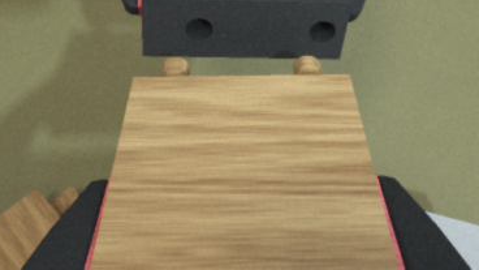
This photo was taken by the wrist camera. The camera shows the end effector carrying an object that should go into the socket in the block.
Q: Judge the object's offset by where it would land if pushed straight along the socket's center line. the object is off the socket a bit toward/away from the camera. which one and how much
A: away, 4 mm

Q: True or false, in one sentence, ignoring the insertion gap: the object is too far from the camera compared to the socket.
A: True, it is too far from the camera.

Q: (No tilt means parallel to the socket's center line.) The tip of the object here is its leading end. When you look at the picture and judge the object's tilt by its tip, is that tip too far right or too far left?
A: The tip is too far right.

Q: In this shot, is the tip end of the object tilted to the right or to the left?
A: It's tilted to the right.

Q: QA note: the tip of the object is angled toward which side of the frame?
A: Right

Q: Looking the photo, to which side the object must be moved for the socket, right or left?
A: Right

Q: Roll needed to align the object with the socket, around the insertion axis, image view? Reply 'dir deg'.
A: cw 5.1

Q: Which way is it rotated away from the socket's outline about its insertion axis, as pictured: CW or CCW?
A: CCW
